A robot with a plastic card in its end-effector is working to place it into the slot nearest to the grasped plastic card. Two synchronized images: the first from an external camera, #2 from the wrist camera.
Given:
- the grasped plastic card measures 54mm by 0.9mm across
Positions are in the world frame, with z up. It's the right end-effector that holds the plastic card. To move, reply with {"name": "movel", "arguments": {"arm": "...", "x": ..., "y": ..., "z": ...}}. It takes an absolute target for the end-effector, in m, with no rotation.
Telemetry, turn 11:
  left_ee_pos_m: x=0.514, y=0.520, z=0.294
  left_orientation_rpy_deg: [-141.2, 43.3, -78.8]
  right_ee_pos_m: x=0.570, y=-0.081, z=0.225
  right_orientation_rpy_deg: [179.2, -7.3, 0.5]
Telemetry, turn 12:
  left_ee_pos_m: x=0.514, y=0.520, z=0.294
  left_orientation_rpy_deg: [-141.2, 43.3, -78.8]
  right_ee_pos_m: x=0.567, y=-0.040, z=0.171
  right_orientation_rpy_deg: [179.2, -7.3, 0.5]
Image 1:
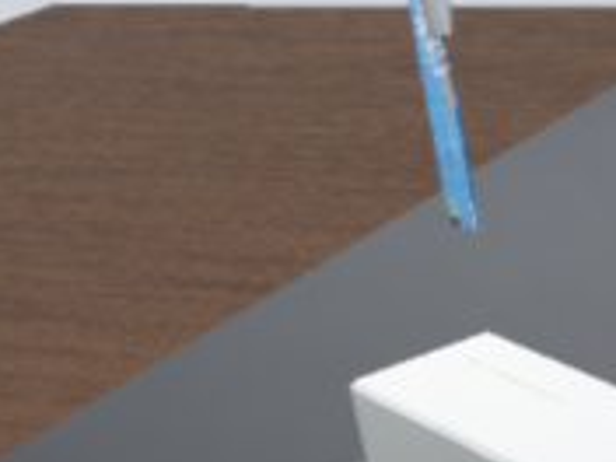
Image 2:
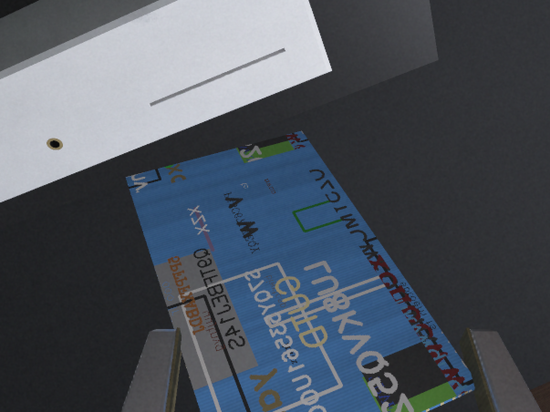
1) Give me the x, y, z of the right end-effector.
x=0.567, y=-0.040, z=0.171
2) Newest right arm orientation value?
[179.2, -7.3, 0.5]
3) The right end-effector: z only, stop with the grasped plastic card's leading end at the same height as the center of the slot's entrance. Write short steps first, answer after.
Now at x=0.567, y=-0.040, z=0.171
Move by x=0.000, y=0.000, z=-0.050
x: 0.567 + 0.000 = 0.567
y: -0.040 + 0.000 = -0.040
z: 0.171 - 0.050 = 0.121
Final answer: {"name": "movel", "arguments": {"arm": "right", "x": 0.567, "y": -0.040, "z": 0.121}}
